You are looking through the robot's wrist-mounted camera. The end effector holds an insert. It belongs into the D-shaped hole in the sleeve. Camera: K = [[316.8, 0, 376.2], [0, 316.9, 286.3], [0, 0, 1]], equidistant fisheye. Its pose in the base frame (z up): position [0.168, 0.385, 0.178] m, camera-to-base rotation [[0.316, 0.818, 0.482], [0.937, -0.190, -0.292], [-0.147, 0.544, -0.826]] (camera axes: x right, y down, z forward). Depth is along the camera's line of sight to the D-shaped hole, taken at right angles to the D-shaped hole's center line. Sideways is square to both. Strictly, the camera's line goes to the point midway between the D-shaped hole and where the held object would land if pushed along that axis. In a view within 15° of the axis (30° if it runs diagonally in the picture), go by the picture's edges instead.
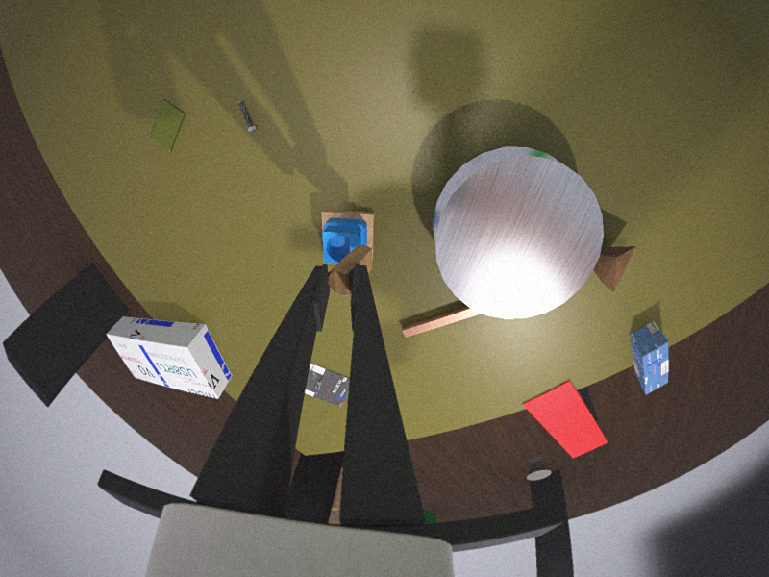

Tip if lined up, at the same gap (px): (336,256)

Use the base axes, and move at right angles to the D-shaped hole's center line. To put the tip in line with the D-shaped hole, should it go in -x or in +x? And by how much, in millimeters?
-x, 4.2 mm

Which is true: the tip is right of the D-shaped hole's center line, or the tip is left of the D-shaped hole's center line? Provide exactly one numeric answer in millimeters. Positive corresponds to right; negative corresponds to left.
+14.3

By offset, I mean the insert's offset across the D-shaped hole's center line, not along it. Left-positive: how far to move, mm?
14.3 mm

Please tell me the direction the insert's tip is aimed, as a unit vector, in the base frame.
[0.09, 0.22, -0.97]

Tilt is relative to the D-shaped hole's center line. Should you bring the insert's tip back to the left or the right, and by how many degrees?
The left, 13°

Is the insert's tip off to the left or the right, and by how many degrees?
The right, 13°
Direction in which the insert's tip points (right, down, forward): [0.38, -0.50, 0.78]

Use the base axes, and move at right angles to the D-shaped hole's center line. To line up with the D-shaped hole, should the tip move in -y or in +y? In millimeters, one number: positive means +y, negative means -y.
-15.6
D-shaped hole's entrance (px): (340,249)
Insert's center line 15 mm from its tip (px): (353,269)

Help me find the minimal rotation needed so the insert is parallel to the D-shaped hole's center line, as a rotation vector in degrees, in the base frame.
[-13, 5, 0]
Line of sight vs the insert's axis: 36°
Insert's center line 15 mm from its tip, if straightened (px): (360,271)
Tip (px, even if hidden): (365,257)
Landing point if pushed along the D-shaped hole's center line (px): (368,249)

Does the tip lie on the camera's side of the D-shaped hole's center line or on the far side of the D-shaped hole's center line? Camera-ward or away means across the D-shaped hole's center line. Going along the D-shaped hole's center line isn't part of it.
Camera's side

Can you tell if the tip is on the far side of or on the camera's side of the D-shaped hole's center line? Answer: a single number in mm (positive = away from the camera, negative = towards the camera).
-7.5
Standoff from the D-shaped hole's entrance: 9.2 mm
